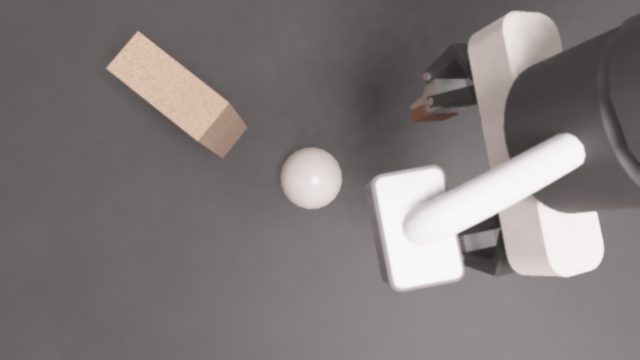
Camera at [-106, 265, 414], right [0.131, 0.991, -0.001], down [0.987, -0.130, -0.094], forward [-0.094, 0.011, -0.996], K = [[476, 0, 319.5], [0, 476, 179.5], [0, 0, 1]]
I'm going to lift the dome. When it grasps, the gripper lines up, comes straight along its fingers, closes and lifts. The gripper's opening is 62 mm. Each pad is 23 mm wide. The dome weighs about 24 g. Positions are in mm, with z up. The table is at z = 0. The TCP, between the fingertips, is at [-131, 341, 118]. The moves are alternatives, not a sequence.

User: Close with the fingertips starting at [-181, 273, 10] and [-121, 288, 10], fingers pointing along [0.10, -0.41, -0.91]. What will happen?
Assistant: It slips out of the fingers as they lift.

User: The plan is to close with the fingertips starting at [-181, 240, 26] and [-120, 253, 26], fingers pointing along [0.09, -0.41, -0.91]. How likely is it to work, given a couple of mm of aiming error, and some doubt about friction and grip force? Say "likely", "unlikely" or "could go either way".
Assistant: unlikely
